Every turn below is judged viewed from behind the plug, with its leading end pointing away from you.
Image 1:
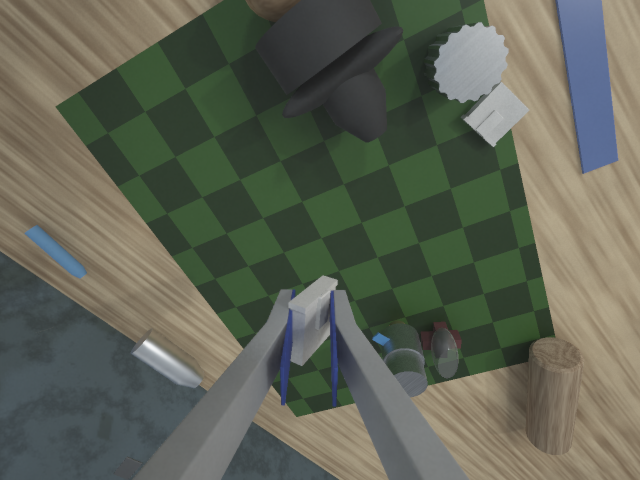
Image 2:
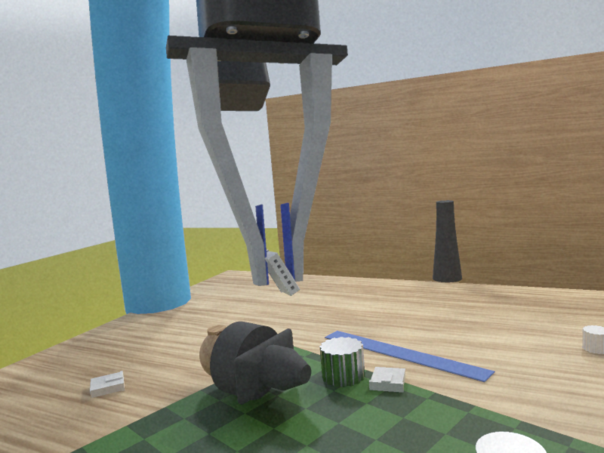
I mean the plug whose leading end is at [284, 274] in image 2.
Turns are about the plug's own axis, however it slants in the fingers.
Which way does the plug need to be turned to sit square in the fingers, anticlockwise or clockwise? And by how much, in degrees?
anticlockwise, 28.1°
